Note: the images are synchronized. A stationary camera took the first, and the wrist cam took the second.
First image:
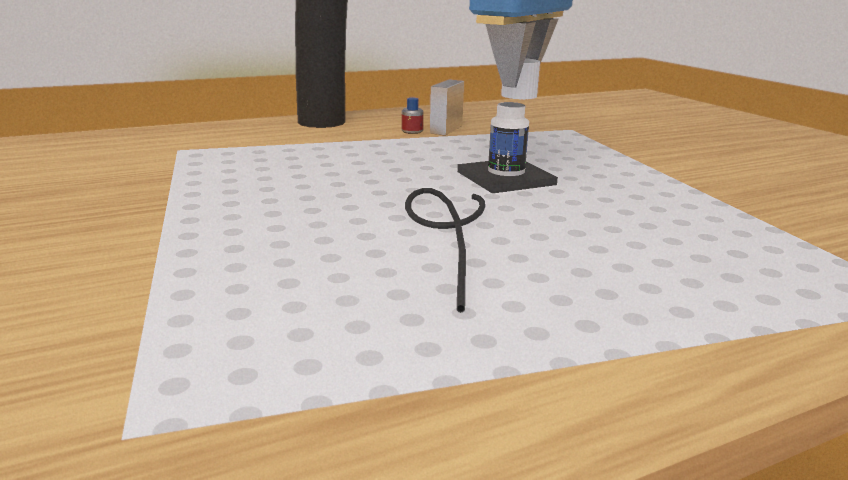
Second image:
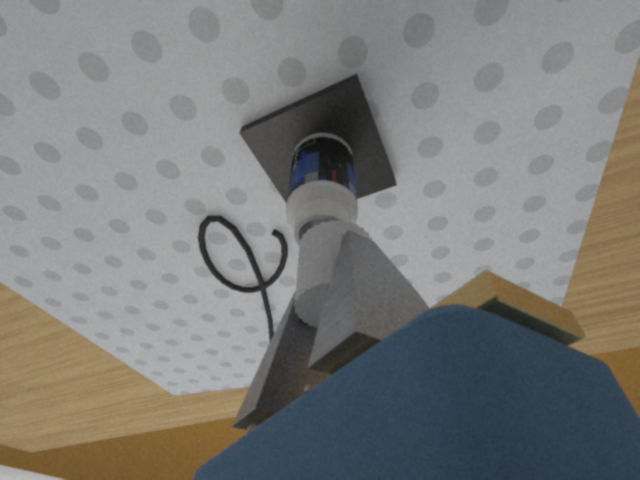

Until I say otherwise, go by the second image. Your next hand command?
Move the held cap 6 mm to the left. Then push it straight on.
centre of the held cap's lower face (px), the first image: (519, 95)
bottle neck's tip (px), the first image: (511, 104)
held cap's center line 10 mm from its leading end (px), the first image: (520, 84)
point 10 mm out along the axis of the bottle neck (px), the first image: (512, 93)
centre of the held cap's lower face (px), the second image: (336, 247)
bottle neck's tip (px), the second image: (321, 235)
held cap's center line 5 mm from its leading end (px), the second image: (336, 256)
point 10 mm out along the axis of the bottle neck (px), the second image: (321, 252)
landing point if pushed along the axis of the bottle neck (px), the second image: (335, 235)
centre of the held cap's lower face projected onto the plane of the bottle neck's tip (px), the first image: (518, 104)
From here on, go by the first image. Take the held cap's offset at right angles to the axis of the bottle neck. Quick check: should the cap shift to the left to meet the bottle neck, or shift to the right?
It should shift to the left.
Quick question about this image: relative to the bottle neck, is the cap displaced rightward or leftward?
It's displaced rightward.
